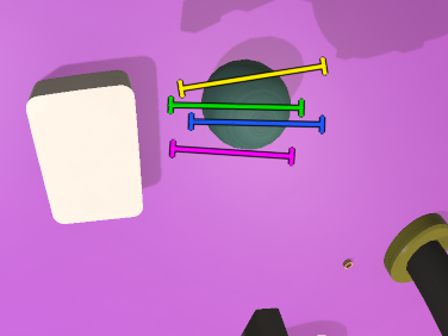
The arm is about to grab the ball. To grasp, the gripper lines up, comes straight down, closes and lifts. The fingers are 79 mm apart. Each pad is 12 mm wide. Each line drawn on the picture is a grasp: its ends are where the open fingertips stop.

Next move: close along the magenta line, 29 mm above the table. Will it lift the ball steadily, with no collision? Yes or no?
No
